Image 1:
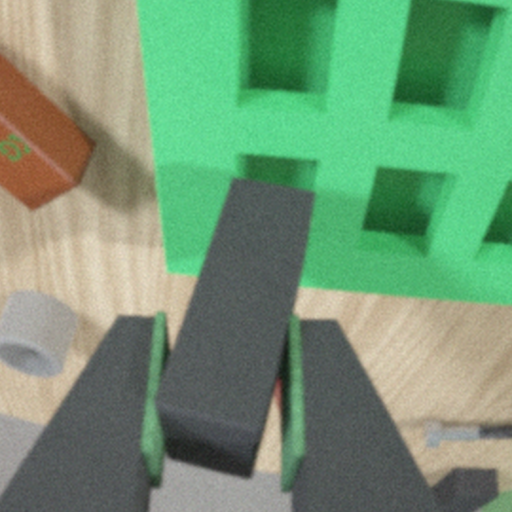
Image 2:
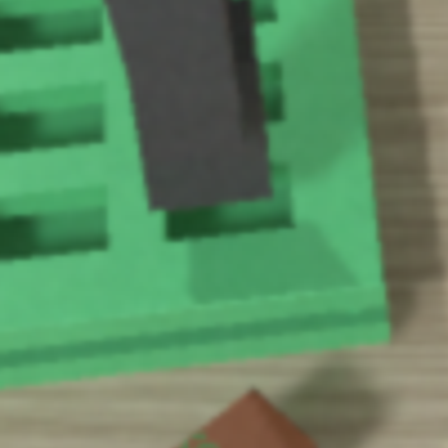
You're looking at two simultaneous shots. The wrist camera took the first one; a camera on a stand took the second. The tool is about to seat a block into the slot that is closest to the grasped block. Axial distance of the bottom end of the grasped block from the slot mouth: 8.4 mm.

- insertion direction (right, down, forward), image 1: [0.19, -0.72, 0.66]
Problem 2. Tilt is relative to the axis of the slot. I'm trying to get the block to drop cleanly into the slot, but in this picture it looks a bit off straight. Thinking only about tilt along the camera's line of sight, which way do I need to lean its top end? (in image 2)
Away from the camera
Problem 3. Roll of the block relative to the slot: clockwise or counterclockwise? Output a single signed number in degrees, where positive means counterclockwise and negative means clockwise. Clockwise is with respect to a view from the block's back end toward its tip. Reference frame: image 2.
0
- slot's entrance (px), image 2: (227, 202)
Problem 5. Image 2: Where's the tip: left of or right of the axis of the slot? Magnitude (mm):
3 mm left
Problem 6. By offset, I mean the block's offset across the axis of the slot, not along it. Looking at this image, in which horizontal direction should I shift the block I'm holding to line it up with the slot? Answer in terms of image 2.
To the right.
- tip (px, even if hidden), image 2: (209, 174)
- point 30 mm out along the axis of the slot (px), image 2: (211, 92)
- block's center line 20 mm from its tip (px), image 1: (245, 316)
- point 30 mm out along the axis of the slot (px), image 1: (259, 334)
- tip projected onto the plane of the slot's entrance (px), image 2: (213, 204)
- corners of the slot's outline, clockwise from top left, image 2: (161, 177), (289, 162), (294, 227), (164, 242)
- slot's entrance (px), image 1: (274, 202)
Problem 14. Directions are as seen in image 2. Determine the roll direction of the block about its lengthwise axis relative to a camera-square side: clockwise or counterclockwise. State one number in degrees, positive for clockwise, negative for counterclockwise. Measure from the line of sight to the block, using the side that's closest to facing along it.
4
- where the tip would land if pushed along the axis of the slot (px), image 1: (274, 192)
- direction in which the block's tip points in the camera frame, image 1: [0.30, -0.72, 0.63]
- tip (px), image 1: (270, 225)
